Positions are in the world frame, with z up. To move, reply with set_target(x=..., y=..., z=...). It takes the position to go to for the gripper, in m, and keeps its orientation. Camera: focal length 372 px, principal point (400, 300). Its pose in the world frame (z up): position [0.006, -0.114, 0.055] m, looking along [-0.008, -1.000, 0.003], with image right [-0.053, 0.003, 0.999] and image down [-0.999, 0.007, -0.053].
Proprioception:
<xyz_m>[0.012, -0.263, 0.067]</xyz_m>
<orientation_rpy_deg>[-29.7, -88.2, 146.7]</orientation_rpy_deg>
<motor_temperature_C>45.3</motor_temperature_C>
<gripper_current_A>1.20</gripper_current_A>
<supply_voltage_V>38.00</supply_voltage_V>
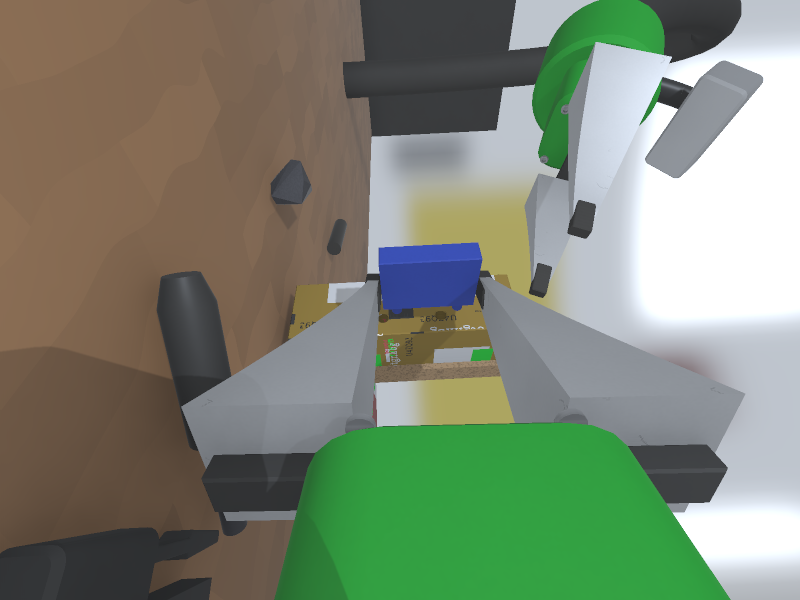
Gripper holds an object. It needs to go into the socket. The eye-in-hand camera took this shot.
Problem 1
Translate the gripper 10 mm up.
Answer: set_target(x=0.012, y=-0.263, z=0.077)
